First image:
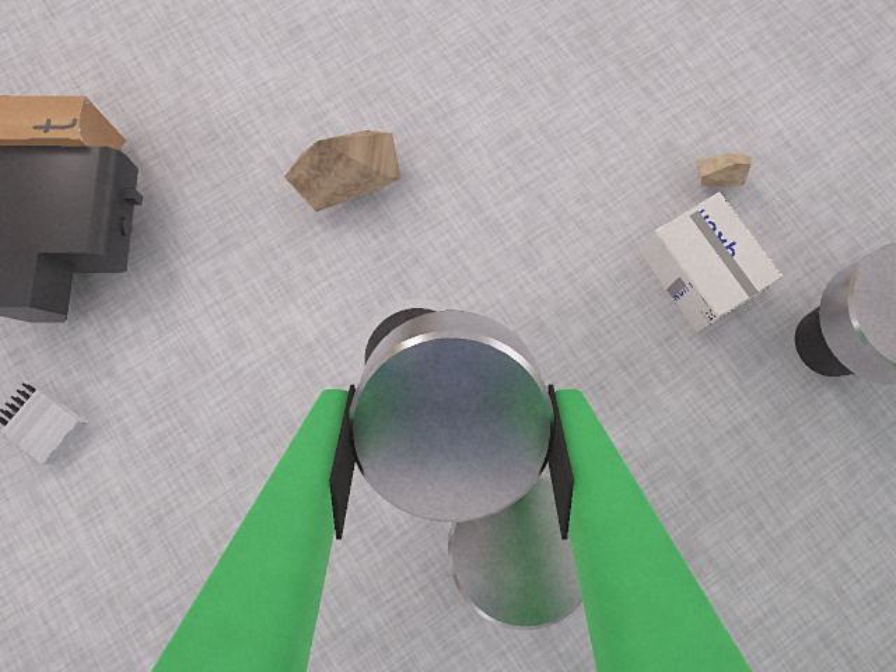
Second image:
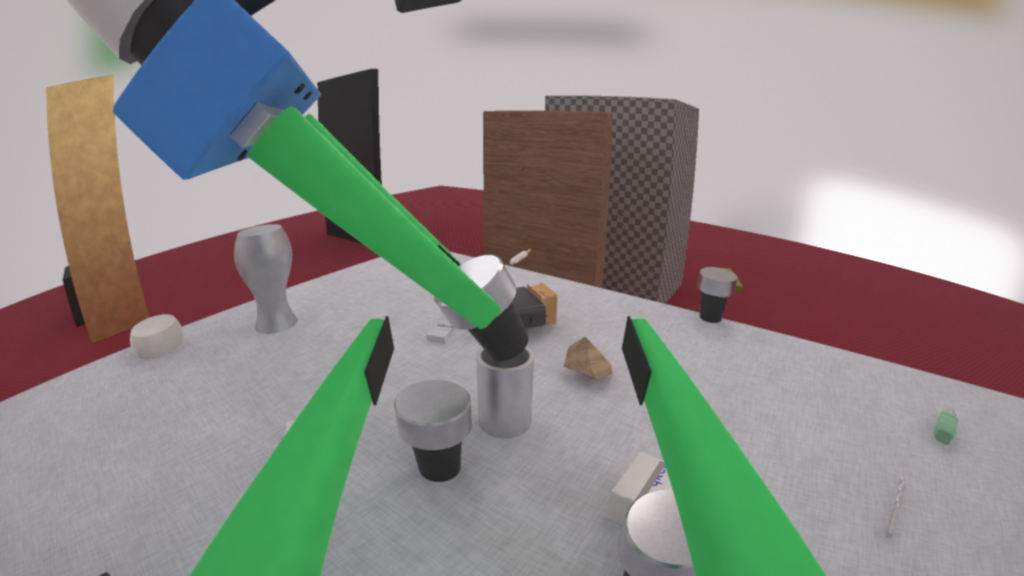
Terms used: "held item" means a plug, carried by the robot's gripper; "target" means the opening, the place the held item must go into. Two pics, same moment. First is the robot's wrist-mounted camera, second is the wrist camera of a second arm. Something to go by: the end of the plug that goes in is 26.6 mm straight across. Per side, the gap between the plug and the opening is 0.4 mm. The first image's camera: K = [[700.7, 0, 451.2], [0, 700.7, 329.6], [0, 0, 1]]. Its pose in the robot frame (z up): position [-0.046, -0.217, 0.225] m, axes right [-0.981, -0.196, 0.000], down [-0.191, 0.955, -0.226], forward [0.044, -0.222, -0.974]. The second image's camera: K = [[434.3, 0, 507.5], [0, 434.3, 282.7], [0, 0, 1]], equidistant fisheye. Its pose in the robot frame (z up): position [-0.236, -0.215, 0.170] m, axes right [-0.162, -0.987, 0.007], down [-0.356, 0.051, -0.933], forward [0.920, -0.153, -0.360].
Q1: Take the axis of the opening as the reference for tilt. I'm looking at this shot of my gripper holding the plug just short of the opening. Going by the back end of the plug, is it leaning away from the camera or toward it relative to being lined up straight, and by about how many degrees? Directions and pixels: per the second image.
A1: Toward the camera, 10.6°
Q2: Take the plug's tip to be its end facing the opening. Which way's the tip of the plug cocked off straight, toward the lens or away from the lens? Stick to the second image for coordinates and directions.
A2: Away
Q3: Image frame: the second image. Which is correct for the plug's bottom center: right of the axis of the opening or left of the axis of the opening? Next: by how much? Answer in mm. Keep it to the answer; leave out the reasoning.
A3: 2 mm right
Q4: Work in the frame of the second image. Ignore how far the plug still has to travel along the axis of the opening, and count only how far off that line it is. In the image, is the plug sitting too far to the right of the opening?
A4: Yes
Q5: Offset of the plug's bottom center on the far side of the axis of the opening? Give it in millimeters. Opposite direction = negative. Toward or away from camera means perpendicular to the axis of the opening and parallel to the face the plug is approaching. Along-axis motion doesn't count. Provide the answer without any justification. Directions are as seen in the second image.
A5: -9
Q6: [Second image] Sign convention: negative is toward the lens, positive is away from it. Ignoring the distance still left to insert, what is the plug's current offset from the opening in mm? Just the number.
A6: -9
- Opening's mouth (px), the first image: (417, 359)
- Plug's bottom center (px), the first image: (452, 355)
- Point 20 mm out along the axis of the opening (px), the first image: (413, 342)
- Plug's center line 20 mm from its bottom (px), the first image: (452, 383)
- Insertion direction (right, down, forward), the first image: [0.00, 0.23, 0.97]
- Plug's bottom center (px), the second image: (509, 345)
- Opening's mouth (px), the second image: (505, 355)
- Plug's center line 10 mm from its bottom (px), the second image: (500, 332)
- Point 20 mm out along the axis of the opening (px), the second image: (505, 323)
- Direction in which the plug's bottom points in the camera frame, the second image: [0.44, 0.76, 0.47]
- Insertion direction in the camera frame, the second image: [-0.01, 0.93, 0.36]
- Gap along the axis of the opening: 11 mm
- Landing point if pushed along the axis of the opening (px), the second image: (508, 363)
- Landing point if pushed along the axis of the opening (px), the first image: (452, 363)
